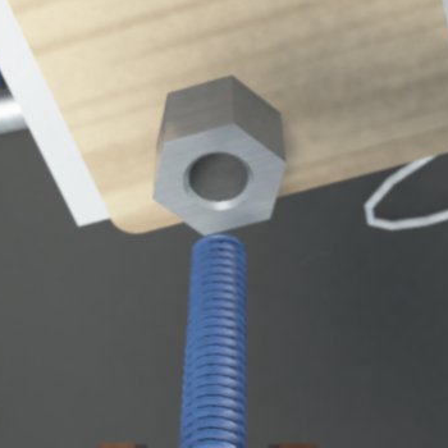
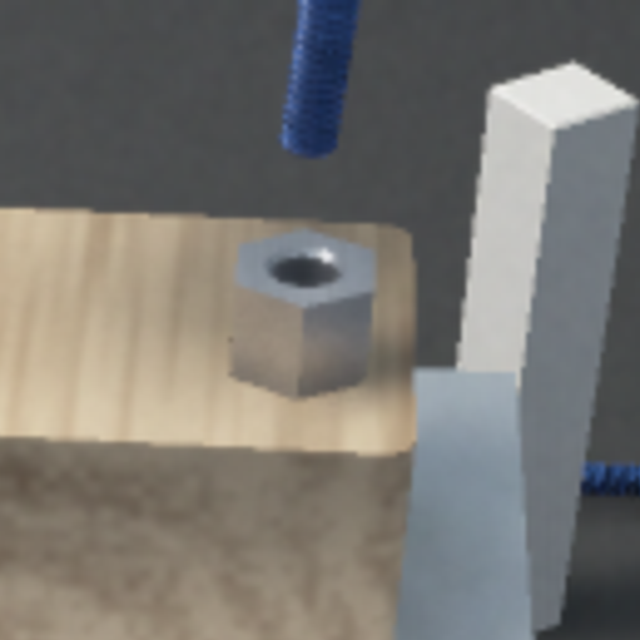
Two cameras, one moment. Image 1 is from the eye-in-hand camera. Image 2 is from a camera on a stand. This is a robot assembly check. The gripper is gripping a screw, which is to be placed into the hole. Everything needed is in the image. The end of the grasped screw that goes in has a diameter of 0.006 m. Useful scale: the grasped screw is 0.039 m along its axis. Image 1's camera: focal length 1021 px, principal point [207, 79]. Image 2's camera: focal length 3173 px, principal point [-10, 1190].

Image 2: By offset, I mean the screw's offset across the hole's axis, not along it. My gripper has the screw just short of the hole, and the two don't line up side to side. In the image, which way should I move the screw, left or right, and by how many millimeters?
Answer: Right, 0.7 mm
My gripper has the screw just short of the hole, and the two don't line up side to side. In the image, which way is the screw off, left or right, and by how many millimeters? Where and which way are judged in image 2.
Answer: Left, 0.7 mm
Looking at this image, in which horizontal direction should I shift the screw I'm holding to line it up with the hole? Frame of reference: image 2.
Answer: To the right.
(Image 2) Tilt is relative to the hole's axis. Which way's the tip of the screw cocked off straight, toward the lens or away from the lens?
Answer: Away
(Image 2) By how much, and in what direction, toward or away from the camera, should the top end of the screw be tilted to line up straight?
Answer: 3° away from the camera
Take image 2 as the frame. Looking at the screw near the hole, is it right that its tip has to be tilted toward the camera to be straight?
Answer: Yes
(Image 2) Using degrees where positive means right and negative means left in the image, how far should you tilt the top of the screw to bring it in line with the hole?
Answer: -4°
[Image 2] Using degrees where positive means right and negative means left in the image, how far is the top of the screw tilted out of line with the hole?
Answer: 4°
